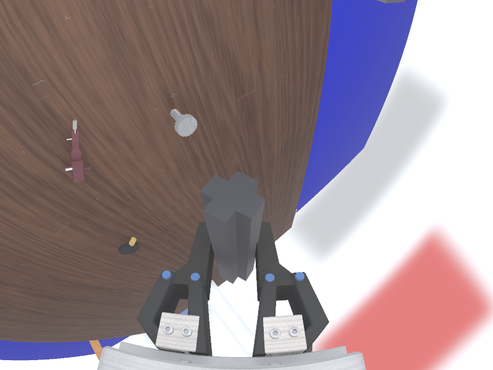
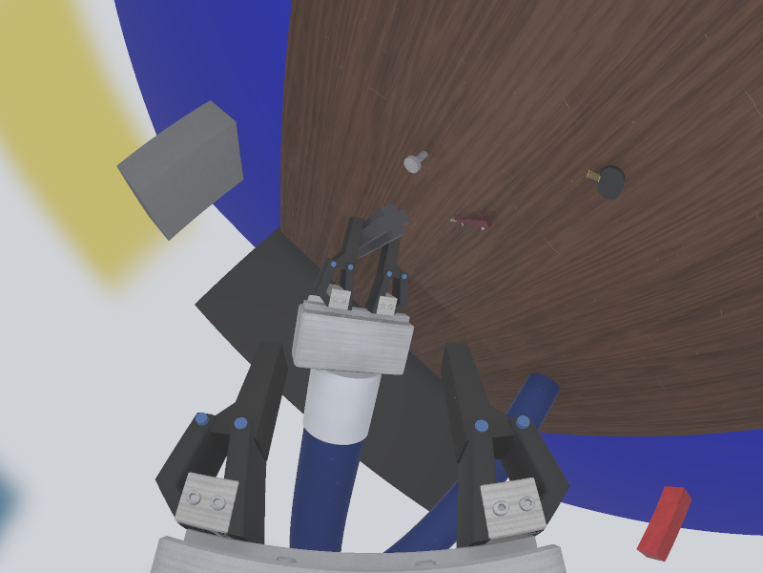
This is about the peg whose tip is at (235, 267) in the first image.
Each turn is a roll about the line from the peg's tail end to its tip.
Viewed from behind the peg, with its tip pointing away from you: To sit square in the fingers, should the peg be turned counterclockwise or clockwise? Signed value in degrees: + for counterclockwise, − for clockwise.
+32
